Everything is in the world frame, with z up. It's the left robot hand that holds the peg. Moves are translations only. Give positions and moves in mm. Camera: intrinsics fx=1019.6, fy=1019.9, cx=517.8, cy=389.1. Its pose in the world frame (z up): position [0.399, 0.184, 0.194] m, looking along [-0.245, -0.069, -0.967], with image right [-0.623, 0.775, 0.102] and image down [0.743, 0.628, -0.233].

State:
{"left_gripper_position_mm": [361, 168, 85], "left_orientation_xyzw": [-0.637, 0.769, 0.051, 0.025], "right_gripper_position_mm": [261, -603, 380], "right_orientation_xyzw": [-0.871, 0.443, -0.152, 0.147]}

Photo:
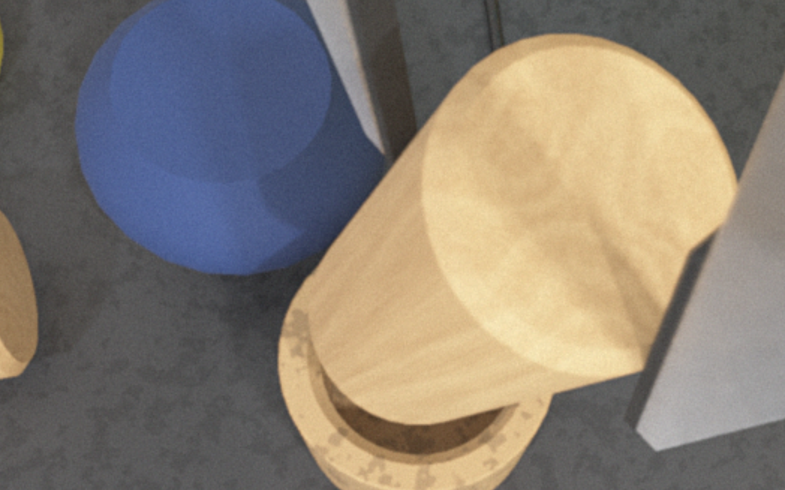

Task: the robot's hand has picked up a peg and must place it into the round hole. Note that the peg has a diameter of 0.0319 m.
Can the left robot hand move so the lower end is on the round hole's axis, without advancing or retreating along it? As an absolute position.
[362, 170, 85]
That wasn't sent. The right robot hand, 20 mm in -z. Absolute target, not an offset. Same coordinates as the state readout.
[261, -603, 360]
